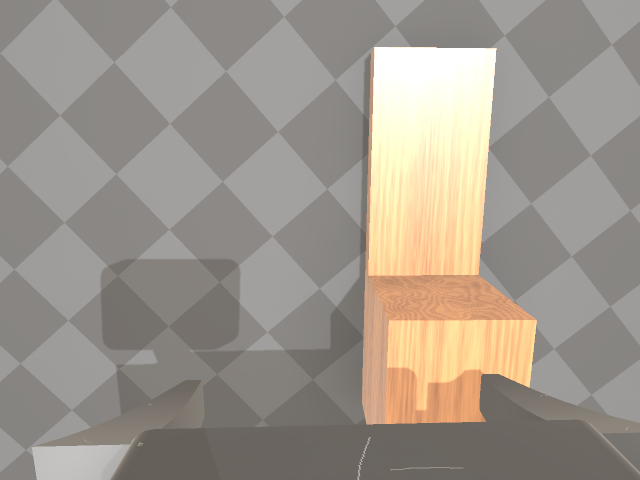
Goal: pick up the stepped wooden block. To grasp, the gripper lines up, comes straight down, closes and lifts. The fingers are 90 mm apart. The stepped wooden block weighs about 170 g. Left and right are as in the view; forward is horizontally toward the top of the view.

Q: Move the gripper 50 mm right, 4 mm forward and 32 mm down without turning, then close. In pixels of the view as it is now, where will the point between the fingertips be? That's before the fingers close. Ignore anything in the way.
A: [464, 339]

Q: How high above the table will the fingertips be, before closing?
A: 42 mm

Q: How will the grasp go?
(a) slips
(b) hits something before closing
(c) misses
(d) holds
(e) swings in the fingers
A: d
